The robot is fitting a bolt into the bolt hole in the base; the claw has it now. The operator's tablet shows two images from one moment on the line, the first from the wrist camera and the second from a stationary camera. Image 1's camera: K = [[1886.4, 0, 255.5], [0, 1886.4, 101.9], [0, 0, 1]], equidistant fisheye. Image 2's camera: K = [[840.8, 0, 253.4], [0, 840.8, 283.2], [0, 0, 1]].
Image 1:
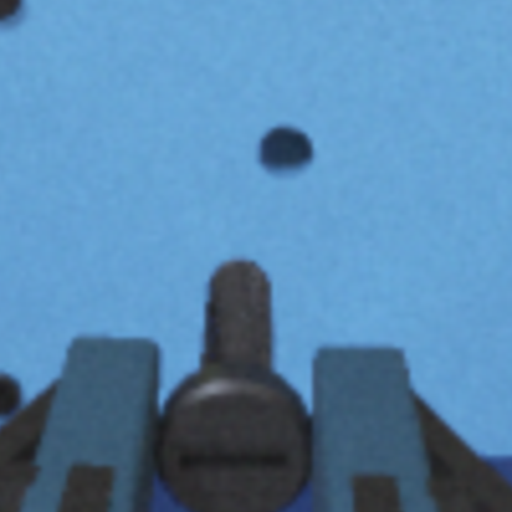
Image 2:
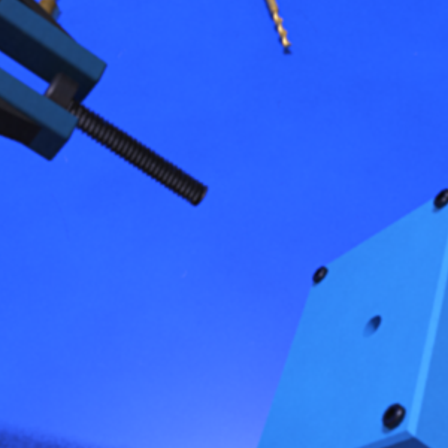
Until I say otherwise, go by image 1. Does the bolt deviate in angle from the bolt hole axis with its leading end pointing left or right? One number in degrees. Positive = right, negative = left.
-5.2
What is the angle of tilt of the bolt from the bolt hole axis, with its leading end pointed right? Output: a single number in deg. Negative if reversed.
-5.2
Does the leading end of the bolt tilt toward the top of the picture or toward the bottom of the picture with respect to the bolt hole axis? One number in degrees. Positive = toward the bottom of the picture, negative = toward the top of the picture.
+0.2
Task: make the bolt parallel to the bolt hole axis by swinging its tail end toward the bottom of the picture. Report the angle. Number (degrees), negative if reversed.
+0.2
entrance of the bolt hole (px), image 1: (285,152)
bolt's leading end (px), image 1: (239,287)
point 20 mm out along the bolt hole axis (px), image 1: (271,195)
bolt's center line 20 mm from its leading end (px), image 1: (237,360)
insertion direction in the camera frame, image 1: [0.09, -0.20, 0.97]
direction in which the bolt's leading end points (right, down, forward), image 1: [0.00, -0.20, 0.98]
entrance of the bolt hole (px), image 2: (371,326)
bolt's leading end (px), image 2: (201,196)
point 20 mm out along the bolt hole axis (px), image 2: (312,281)
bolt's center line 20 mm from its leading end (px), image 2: (128,148)
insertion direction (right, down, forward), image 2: [0.77, 0.56, 0.31]
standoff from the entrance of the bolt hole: 54.2 mm
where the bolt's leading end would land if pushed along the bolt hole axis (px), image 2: (372,326)
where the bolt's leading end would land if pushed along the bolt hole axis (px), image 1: (285,152)
